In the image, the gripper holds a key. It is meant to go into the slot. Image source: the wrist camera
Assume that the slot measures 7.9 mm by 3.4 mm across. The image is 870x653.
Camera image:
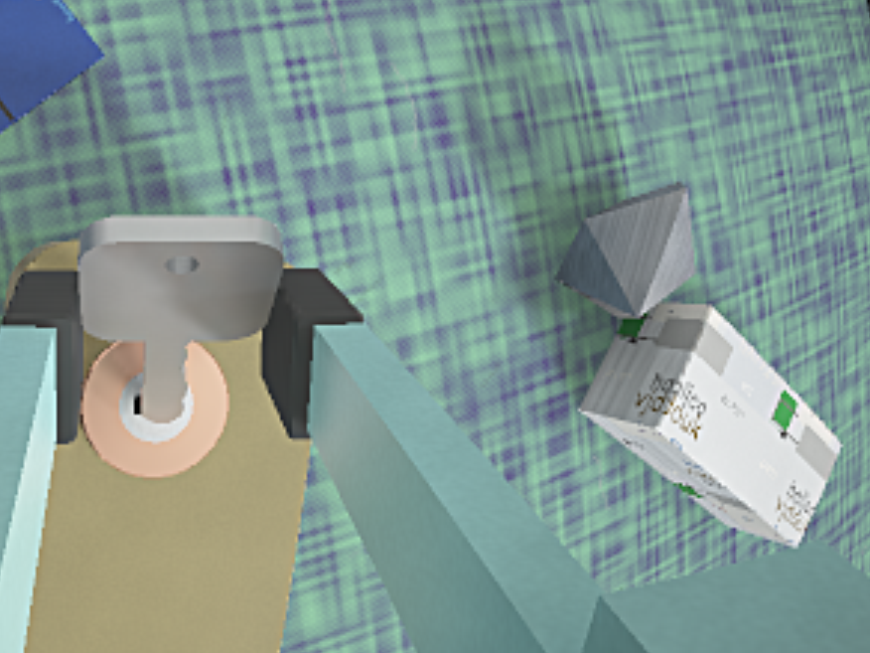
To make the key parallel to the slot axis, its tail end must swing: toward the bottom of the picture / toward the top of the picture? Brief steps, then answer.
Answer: Tip at x=162, y=416
50 mm back along its center line: x=180, y=258
If it were straight, that would be at x=250, y=497
The difference has a component of 231.9 px toward the top of the picture
At about 8.35 px/mm, that's 231.9 / 8.35 = 27.8 mm
Its tail end leans asin(27.8 / 50) = 34° that way, so its tip points toward the bottom of the picture
Final answer: Down

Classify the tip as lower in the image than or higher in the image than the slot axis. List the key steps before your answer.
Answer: Tip at x=162, y=416, slot at x=156, y=405
Gap along the axis ≈ 4.1 mm
Pushed straight in, it lands at x=157, y=412
Its miss has a component of 6.3 px toward the bottom of the picture
Scale that way ≈ 5.54 px/mm
Offset = 6.3 / 5.54 = 1.1 mm
Final answer: Lower

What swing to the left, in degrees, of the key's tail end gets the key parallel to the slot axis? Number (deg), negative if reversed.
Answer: -7

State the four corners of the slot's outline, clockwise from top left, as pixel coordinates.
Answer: x=135, y=394, x=179, y=397, x=177, y=416, x=133, y=413
